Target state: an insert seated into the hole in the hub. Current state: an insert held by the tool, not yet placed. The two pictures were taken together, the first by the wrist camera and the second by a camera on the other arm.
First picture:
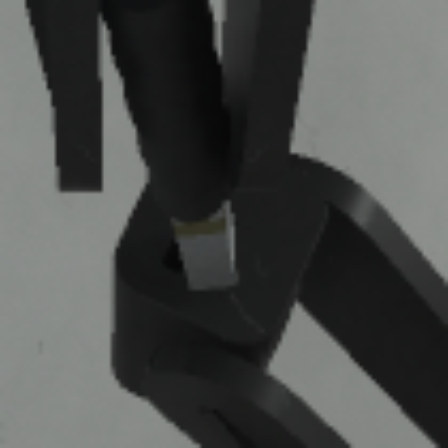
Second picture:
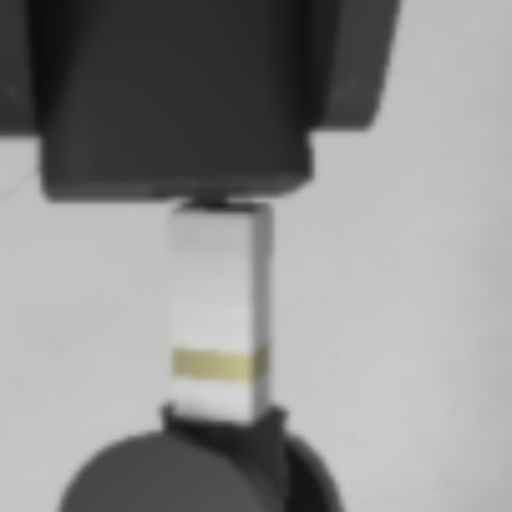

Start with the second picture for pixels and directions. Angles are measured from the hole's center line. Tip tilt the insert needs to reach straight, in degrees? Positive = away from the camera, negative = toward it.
+13°

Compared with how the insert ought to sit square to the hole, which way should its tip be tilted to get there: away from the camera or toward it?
Away from the camera

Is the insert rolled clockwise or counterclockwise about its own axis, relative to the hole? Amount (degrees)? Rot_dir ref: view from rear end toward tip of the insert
27° counterclockwise

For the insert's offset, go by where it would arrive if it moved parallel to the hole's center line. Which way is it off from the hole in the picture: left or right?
Right

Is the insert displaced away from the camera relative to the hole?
No

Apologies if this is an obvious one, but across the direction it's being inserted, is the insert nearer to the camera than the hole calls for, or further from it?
nearer
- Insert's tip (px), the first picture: (212, 259)
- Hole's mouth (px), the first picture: (199, 244)
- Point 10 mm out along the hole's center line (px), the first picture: (207, 200)
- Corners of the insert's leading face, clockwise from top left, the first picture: (188, 231), (233, 226), (236, 287), (191, 292)
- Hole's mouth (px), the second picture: (199, 193)
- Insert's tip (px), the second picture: (220, 206)
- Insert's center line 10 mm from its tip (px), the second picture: (222, 328)
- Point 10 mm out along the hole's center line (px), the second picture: (203, 317)
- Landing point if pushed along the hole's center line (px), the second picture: (220, 190)
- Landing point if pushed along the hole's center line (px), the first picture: (211, 264)
